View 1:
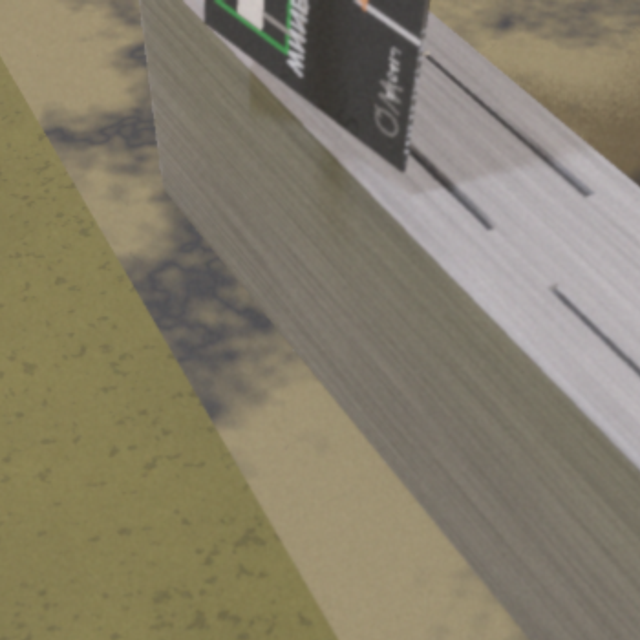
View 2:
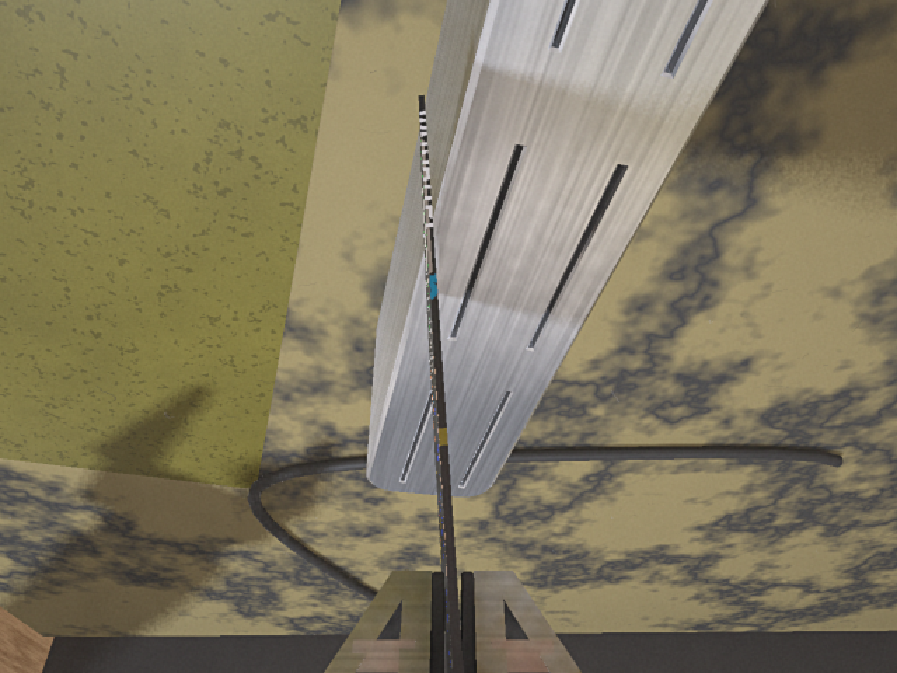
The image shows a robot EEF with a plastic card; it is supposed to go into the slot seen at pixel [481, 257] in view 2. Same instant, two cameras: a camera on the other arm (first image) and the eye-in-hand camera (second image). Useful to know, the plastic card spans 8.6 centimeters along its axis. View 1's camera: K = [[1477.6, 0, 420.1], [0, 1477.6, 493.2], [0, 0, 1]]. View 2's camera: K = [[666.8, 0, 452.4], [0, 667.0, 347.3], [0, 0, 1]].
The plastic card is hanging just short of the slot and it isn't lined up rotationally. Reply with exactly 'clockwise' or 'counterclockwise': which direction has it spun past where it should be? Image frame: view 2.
counterclockwise
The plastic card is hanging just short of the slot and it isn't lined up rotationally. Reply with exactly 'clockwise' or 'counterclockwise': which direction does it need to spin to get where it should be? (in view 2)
clockwise
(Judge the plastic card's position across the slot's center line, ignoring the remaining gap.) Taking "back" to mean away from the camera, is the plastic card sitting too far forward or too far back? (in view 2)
too far forward
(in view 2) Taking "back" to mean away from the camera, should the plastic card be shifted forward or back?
back
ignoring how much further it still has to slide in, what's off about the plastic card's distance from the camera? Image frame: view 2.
it's too close
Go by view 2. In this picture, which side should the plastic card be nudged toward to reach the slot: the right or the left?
It should be nudged toward the right.
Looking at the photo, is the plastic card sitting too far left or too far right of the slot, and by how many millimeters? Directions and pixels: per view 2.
Too far left, 10.8 mm
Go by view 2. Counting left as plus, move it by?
-10.8 mm
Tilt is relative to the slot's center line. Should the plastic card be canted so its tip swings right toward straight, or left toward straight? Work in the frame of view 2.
Right
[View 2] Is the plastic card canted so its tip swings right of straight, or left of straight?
Left
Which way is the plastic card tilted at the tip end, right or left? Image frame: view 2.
Left
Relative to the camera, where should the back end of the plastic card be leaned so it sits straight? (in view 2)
Toward the camera
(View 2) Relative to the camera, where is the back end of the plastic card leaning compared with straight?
Away from the camera
